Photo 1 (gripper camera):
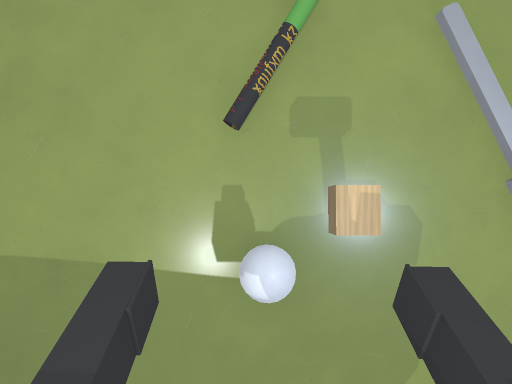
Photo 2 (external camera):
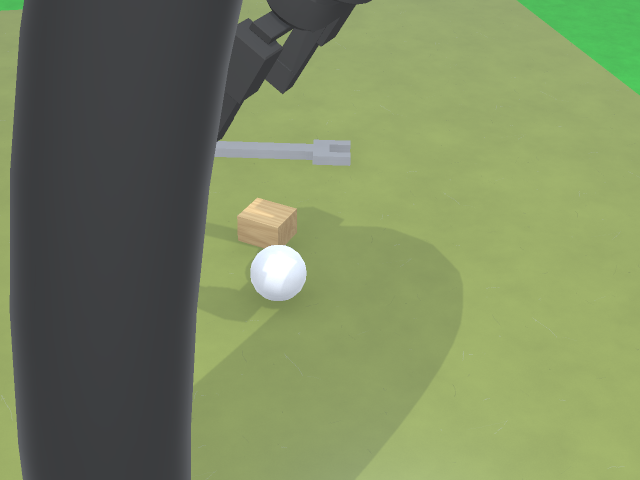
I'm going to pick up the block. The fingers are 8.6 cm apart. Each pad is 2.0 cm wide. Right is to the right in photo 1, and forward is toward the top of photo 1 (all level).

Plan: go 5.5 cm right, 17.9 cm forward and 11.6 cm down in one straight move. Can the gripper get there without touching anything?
Yes
